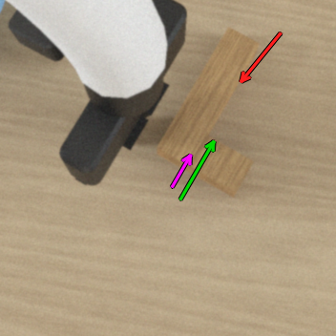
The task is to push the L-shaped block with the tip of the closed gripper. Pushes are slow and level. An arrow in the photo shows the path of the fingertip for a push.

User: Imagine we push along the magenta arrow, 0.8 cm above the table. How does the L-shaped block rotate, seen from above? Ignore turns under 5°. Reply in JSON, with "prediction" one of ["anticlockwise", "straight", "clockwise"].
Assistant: {"prediction": "straight"}
